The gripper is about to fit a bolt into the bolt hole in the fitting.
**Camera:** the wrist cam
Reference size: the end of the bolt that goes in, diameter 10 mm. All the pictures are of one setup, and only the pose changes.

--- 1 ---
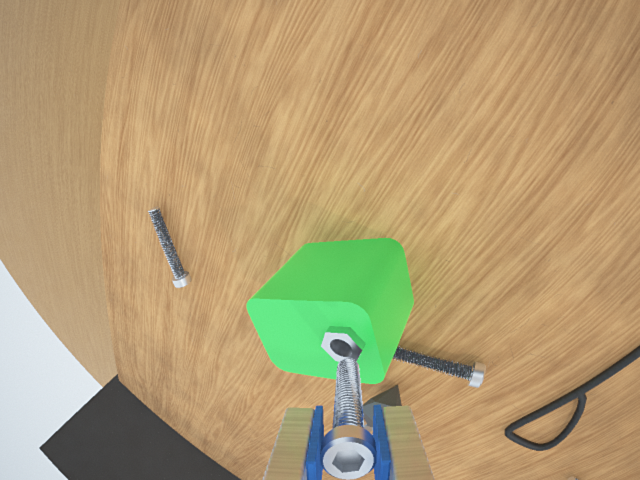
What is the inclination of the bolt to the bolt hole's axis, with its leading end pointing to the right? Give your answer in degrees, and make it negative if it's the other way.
-10
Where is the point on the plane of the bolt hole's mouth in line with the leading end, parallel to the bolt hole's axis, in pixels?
(350, 363)

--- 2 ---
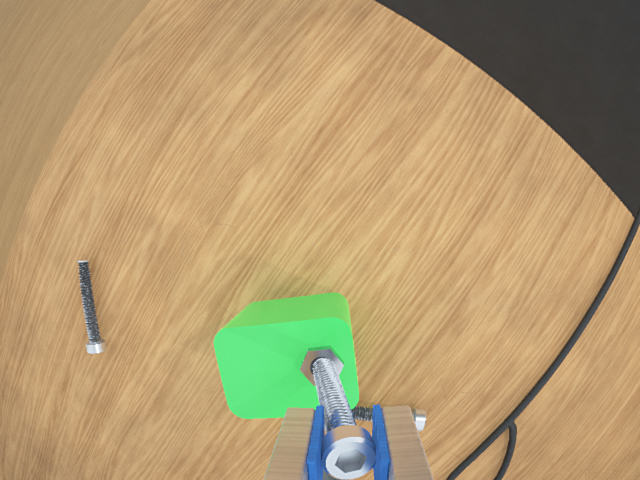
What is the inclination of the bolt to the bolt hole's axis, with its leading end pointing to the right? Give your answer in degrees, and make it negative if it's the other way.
-9
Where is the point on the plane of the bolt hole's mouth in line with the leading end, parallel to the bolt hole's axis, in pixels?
(323, 364)

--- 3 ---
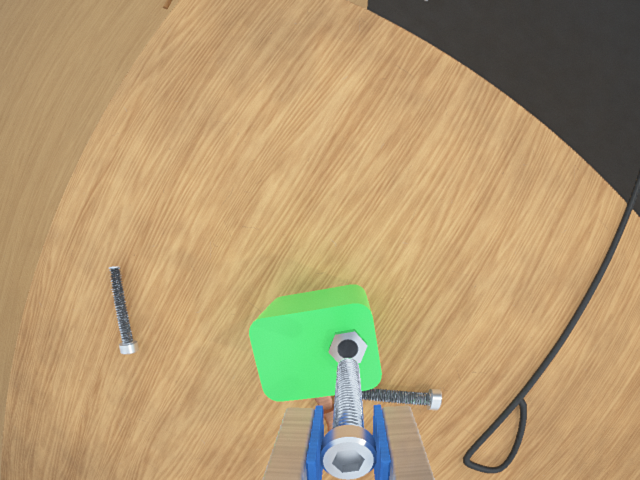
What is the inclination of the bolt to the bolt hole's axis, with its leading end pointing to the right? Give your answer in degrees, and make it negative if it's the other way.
0
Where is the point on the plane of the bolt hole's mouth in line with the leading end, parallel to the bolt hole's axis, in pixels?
(347, 349)

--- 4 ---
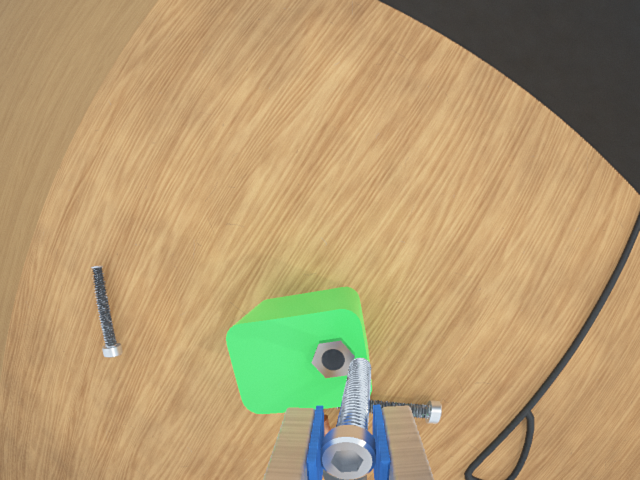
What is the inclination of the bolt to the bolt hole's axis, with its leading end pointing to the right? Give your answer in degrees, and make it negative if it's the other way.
+3
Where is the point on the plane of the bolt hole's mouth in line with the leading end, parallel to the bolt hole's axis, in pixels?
(360, 363)

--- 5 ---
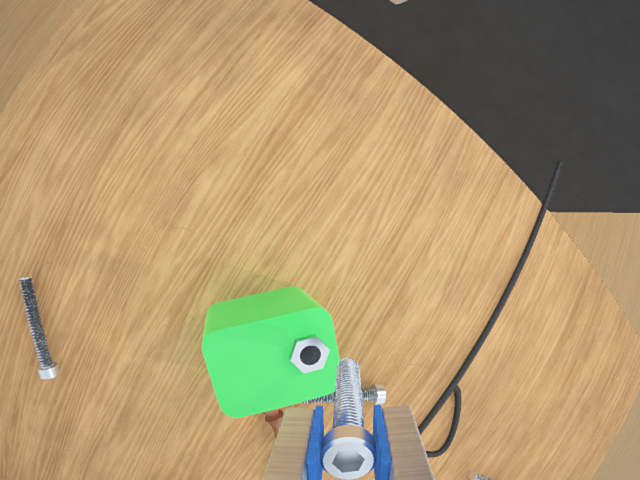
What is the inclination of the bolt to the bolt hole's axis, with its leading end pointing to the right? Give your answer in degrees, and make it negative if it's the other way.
+19
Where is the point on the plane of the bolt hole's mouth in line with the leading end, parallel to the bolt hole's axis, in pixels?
(333, 351)

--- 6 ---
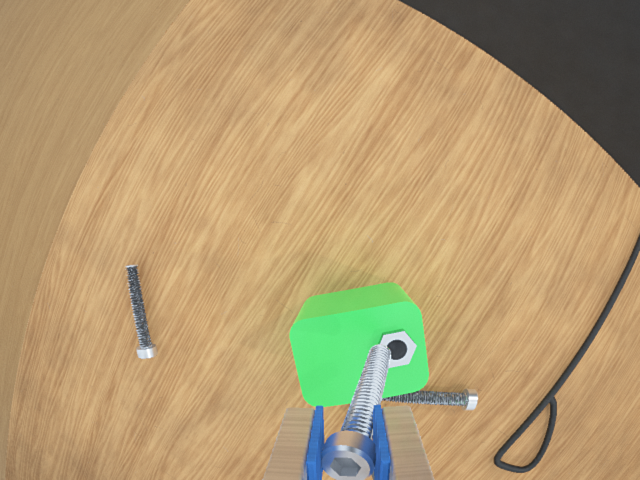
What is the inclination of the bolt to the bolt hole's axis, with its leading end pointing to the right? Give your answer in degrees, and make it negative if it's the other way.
+15
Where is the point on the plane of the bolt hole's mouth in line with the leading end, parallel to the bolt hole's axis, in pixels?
(376, 341)
